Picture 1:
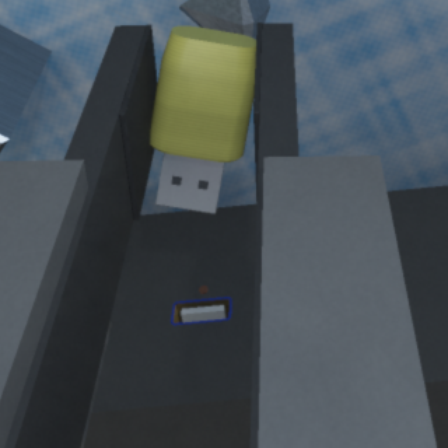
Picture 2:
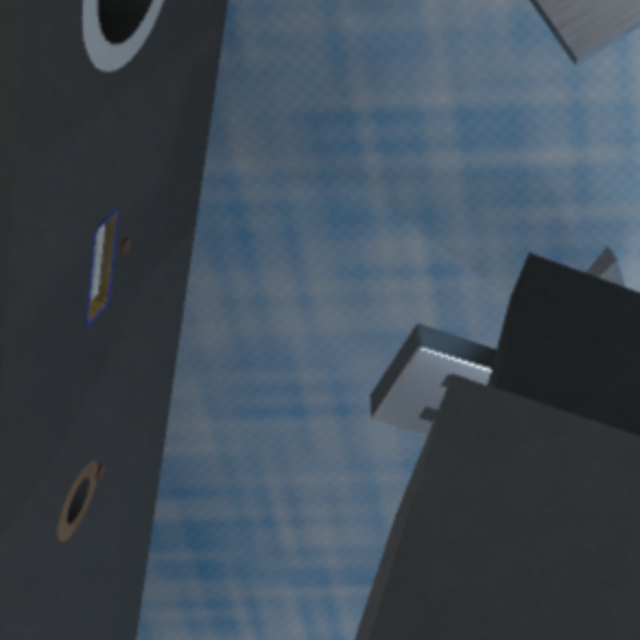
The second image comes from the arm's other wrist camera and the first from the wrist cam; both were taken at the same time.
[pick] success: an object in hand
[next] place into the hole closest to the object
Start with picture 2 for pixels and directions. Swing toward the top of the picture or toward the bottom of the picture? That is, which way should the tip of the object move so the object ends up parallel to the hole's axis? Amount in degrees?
down, 3°
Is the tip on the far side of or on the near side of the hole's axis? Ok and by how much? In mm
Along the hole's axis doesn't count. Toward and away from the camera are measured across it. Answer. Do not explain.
near side, 0.4 mm
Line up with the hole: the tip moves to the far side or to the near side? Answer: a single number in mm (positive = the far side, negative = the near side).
0.4
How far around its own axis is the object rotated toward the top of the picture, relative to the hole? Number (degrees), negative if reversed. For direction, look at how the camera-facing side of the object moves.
1
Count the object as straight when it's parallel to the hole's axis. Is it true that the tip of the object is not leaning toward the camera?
No
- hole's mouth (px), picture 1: [201, 310]
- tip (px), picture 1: [186, 204]
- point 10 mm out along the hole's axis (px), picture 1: [194, 279]
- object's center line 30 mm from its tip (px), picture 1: [210, 61]
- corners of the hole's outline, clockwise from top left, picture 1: [175, 303], [229, 298], [228, 318], [172, 323]
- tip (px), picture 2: [393, 371]
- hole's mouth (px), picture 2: [102, 267]
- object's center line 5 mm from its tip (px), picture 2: [432, 383]
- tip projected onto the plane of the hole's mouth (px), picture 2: [90, 295]
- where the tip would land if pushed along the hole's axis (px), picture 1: [211, 319]
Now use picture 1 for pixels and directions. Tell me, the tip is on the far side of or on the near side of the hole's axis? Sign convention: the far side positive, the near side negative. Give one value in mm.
-2.8
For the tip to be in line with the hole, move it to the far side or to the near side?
far side
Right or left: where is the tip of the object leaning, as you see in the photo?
left
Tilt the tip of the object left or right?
Right
